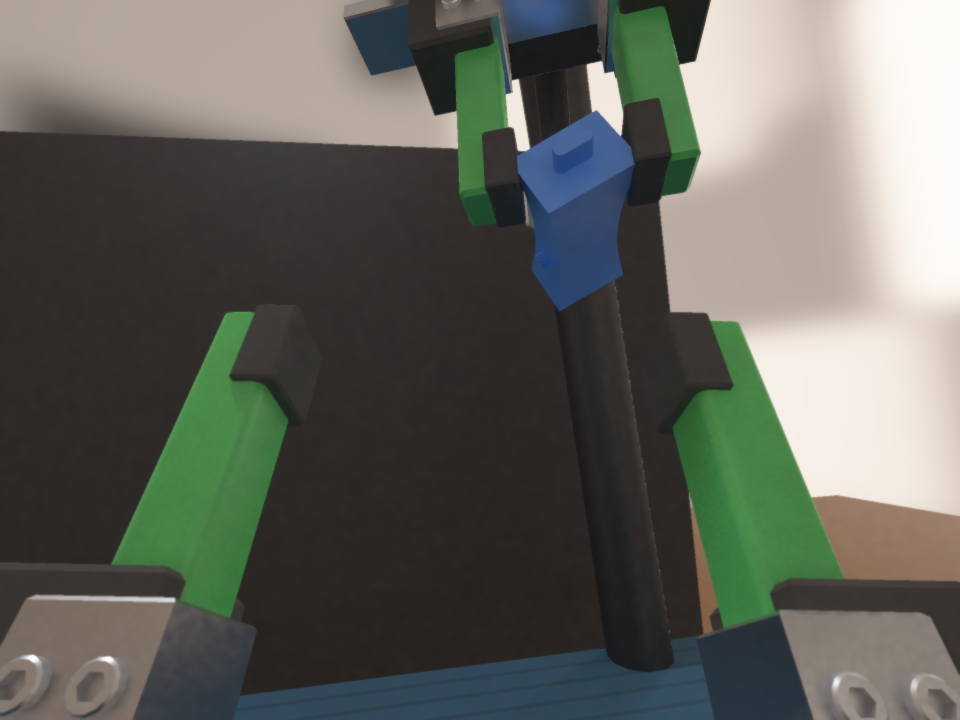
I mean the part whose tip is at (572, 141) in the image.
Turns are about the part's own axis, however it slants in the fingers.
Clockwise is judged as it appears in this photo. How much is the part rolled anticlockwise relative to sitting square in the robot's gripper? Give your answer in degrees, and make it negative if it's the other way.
+25
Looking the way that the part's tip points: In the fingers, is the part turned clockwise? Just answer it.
yes
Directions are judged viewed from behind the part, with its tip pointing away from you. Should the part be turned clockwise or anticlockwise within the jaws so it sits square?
anticlockwise
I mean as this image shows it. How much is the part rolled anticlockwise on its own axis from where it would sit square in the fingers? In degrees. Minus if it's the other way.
+25
